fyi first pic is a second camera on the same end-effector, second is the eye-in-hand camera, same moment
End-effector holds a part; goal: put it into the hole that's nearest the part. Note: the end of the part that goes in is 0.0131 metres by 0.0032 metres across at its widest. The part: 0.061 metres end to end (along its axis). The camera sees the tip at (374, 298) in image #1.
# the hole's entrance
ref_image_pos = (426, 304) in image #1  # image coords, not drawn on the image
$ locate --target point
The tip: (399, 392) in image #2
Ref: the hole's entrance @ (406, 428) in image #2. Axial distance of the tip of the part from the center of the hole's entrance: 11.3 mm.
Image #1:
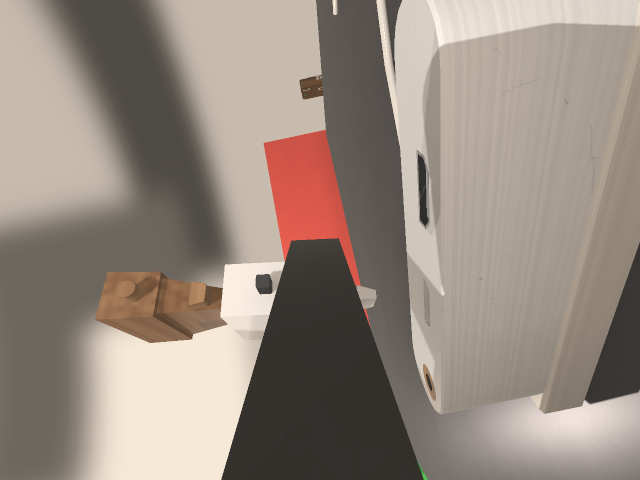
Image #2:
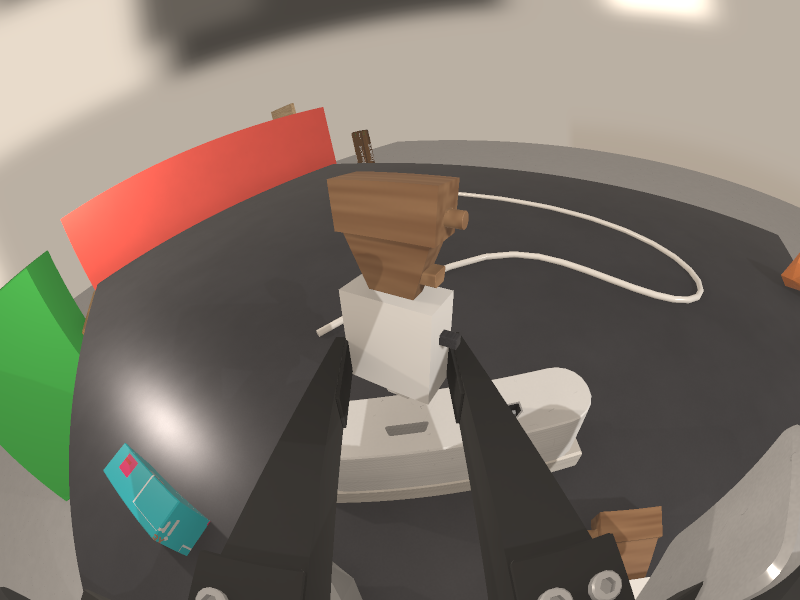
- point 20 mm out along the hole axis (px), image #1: (343, 322)
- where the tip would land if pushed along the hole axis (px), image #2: (405, 413)
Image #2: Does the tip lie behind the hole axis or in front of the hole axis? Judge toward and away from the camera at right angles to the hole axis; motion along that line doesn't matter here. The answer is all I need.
behind
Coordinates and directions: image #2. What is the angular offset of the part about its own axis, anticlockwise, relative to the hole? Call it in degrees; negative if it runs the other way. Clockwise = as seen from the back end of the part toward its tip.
-32
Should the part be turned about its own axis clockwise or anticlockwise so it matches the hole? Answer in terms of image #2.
anticlockwise
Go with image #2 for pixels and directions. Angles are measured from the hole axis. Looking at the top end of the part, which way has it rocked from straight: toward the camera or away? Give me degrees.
Away from the camera, 2°
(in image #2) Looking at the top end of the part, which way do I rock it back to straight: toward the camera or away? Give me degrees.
Toward the camera, 2°
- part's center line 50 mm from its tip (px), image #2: (392, 227)
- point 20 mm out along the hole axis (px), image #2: (395, 389)
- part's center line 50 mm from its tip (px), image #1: (174, 309)
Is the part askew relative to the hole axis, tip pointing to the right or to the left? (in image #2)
left
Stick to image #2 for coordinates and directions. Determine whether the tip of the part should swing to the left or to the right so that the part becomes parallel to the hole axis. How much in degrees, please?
right, 9°
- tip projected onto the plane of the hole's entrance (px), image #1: (418, 289)
